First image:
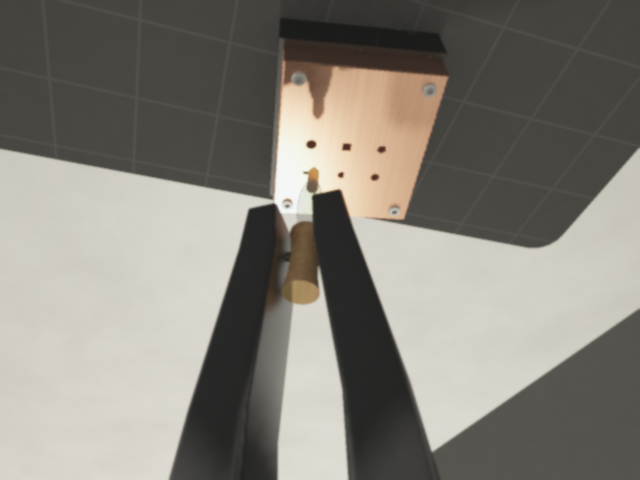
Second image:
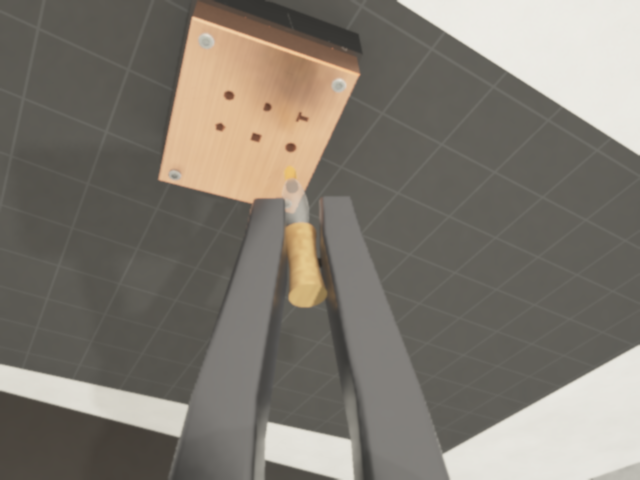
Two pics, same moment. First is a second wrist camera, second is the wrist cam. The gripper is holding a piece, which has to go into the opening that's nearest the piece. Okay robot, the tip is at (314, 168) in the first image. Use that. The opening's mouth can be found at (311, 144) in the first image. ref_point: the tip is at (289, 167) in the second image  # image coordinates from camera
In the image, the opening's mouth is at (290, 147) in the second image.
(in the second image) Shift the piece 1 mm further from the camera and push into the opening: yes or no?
No. Tilt the piece's tail end 5° to the left, pivoting on its tip. Then make that move, and guide it straight in.

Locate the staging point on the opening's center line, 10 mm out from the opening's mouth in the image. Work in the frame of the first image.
(312, 161)

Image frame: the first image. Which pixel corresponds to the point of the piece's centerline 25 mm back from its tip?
(308, 217)

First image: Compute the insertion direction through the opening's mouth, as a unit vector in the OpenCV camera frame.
[-0.04, -0.72, 0.70]

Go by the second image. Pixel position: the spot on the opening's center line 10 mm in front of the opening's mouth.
(290, 164)

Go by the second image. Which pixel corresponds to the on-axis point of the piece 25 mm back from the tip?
(296, 218)

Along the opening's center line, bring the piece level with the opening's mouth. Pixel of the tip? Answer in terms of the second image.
(289, 145)

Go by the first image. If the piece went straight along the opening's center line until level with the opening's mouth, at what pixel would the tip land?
(313, 146)

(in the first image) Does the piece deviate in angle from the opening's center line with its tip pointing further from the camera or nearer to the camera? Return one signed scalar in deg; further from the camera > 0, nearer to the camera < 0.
1

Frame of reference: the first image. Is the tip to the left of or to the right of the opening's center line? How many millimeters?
right, 1 mm
